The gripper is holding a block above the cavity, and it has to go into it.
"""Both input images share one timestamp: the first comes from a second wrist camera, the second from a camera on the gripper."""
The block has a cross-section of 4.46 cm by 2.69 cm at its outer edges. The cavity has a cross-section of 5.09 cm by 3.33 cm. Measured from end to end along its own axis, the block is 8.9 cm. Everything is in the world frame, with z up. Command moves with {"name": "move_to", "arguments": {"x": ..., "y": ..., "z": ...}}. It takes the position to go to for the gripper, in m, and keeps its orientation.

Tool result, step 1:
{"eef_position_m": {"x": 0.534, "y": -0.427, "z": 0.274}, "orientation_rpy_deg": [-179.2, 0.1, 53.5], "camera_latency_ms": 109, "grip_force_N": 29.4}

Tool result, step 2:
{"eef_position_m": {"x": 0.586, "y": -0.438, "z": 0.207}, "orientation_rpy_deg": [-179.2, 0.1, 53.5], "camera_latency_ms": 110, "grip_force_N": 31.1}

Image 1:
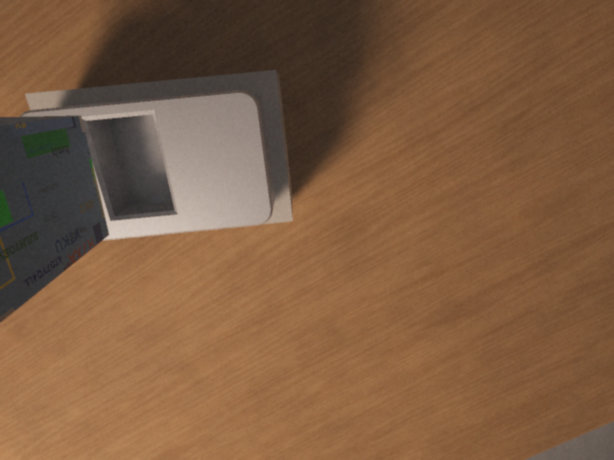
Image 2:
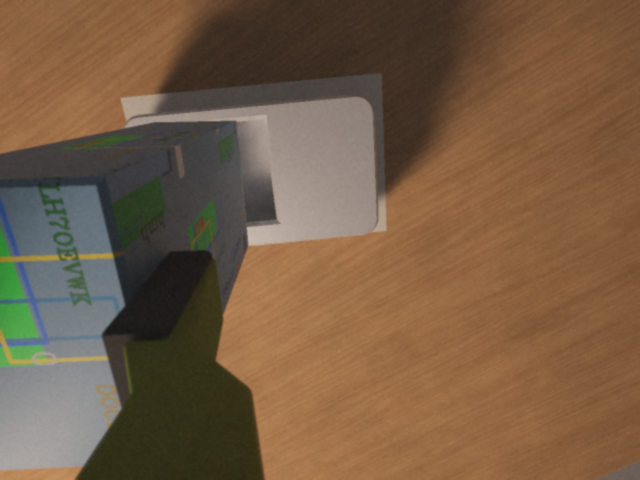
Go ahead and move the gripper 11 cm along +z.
{"name": "move_to", "arguments": {"x": 0.586, "y": -0.438, "z": 0.317}}

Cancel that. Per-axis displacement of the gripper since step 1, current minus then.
{"x": 0.052, "y": -0.011, "z": -0.067}
